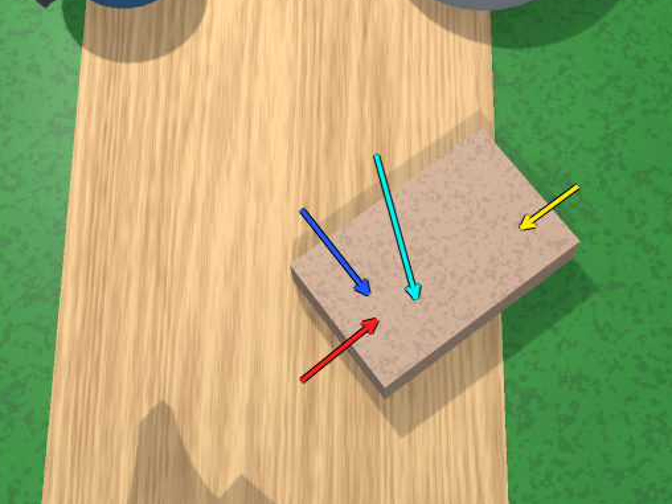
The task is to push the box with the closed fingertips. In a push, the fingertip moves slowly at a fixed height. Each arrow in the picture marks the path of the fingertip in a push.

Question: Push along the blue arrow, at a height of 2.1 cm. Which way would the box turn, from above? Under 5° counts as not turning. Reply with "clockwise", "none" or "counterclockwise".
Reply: counterclockwise
